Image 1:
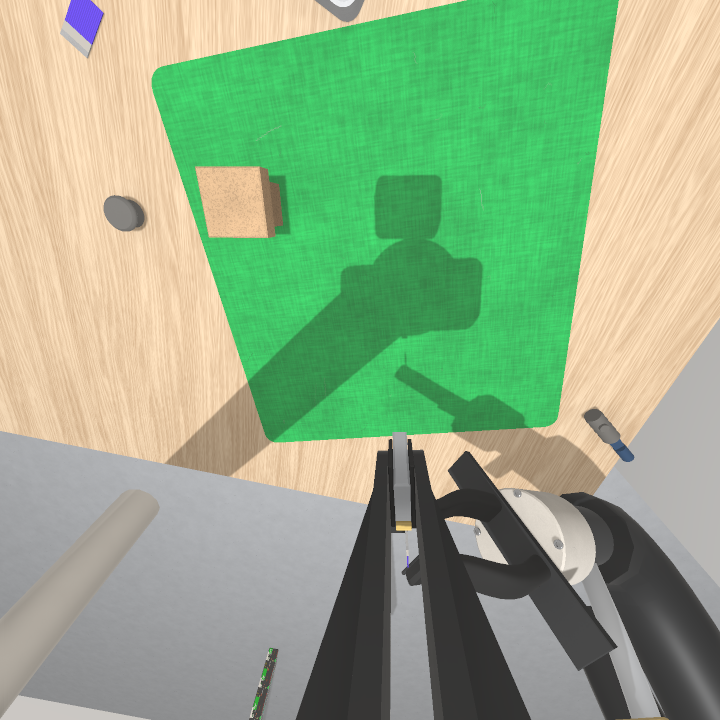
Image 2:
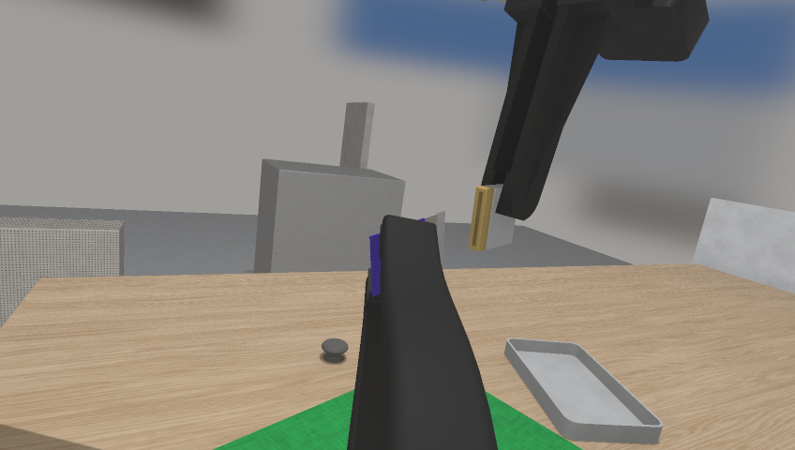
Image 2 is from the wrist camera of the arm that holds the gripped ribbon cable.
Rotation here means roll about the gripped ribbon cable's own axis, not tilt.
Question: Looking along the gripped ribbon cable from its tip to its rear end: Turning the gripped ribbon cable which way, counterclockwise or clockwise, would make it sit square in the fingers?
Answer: counterclockwise
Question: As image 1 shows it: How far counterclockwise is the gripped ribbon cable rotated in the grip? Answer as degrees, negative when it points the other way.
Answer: -22
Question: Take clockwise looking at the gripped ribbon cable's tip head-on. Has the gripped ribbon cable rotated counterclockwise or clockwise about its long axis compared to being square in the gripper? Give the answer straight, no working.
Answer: clockwise
